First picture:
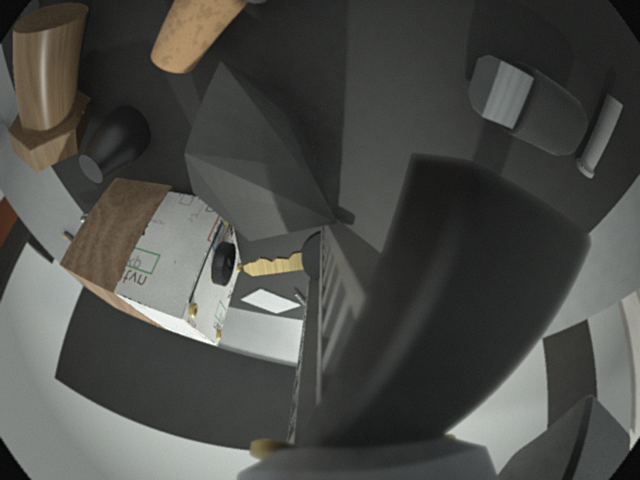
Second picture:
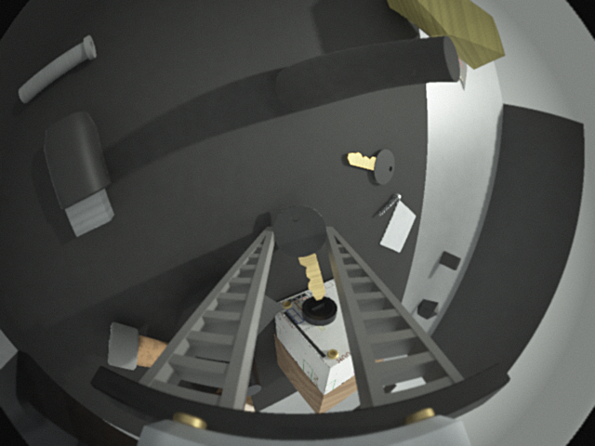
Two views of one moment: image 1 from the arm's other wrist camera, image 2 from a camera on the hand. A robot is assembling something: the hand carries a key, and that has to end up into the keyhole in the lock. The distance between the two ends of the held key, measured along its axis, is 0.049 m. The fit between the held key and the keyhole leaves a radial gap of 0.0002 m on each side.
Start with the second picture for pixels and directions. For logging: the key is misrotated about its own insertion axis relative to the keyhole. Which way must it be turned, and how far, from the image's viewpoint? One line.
counterclockwise 32 degrees

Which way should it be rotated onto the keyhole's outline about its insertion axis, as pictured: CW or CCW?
CCW

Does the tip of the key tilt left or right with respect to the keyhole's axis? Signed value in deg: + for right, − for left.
+17

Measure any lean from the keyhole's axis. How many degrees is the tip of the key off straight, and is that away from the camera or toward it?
9°, toward the camera
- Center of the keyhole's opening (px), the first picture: (229, 264)
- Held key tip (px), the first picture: (244, 267)
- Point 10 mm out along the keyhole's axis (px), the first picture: (250, 269)
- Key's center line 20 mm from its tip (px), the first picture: (290, 261)
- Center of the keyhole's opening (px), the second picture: (319, 307)
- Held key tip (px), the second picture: (318, 298)
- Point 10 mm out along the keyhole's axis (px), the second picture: (320, 293)
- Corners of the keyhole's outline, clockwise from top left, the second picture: (311, 309), (324, 302), (327, 305), (314, 311)
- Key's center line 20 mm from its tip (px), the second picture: (309, 264)
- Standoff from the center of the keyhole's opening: 7.0 mm
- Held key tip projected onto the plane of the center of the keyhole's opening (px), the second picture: (318, 308)
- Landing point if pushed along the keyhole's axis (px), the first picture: (228, 263)

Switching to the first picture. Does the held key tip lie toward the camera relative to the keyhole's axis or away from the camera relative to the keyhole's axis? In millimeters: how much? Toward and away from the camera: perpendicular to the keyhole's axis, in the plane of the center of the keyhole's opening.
0.9 mm toward
